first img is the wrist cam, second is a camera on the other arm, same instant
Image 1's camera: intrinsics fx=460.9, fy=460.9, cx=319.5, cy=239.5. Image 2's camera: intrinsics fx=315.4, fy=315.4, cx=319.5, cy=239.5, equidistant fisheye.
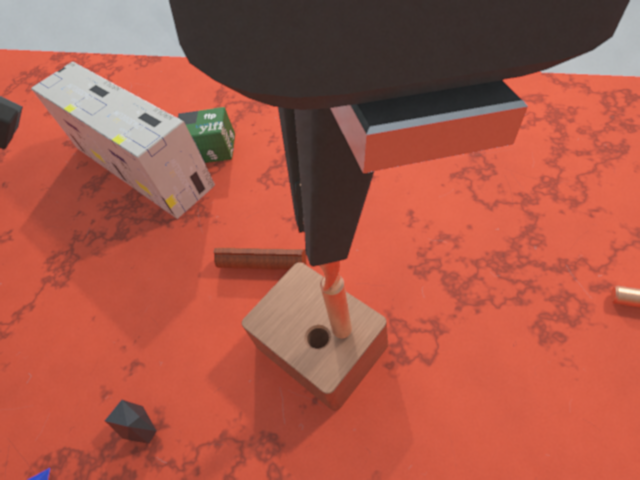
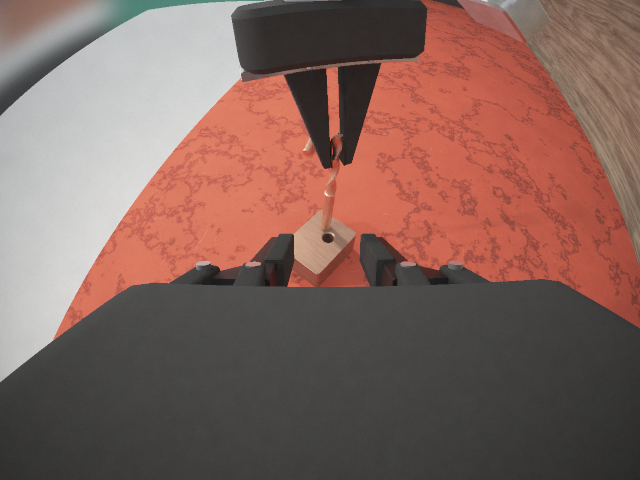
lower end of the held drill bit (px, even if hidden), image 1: [342, 329]
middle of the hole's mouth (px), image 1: [317, 337]
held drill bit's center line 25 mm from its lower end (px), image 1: [336, 305]
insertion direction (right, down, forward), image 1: [0.15, 0.58, 0.80]
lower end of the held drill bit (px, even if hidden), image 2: [325, 226]
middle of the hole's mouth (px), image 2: [328, 237]
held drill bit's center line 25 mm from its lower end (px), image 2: [327, 207]
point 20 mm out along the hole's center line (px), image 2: [329, 223]
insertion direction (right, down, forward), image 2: [-0.03, 0.56, 0.83]
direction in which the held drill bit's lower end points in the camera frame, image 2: [-0.07, 0.58, 0.81]
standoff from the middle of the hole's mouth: 1 mm
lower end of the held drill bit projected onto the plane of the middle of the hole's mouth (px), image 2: [325, 227]
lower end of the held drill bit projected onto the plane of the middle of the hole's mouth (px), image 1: [342, 330]
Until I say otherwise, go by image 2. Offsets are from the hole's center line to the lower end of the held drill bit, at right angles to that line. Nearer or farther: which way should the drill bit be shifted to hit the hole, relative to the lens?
Nearer
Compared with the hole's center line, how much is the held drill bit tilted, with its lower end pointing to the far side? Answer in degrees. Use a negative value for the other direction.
-2
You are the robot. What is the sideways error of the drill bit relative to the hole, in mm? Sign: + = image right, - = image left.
-3 mm
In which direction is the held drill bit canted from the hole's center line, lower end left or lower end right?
left
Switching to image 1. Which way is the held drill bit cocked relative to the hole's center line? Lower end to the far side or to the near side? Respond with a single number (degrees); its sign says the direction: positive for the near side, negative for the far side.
-3
